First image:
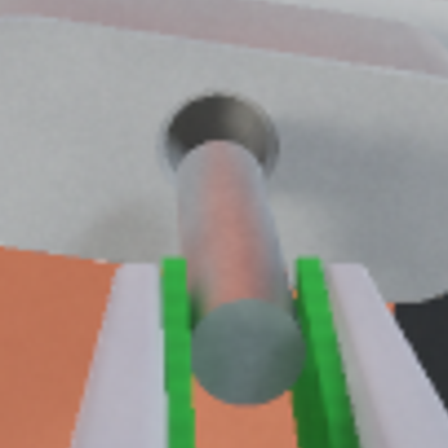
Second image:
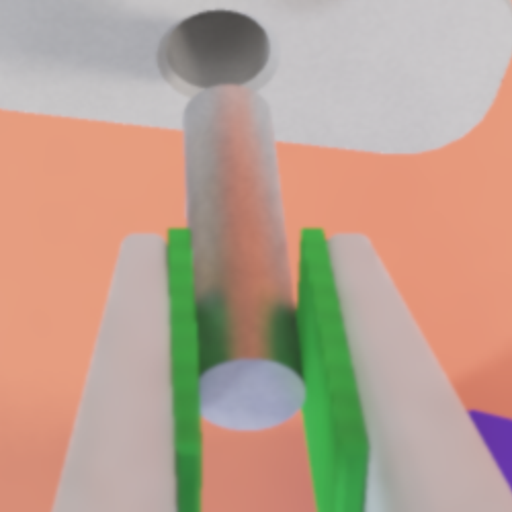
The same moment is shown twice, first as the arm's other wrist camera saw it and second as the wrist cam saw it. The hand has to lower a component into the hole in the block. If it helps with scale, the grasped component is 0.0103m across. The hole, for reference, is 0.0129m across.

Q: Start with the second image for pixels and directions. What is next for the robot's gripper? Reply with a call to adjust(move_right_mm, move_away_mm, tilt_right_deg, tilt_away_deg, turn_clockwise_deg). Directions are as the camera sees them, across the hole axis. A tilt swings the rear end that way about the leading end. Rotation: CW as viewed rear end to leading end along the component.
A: adjust(-0.4, -0.2, 0, 0, 0)

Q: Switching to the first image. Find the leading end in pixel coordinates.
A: [219, 182]

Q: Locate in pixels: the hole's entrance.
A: [217, 148]

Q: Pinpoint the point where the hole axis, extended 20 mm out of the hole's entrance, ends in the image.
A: [229, 222]

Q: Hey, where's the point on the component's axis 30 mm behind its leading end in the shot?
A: [242, 324]

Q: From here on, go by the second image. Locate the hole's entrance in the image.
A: [218, 56]

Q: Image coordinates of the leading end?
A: [227, 118]

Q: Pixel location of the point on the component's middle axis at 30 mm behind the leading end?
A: [245, 350]

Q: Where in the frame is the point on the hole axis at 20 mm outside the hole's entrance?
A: [228, 182]

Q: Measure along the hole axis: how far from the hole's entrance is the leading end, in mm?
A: 10.3 mm

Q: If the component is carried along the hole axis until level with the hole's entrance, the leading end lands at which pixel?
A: [222, 57]

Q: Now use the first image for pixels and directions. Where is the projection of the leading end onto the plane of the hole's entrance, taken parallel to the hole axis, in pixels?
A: [214, 147]
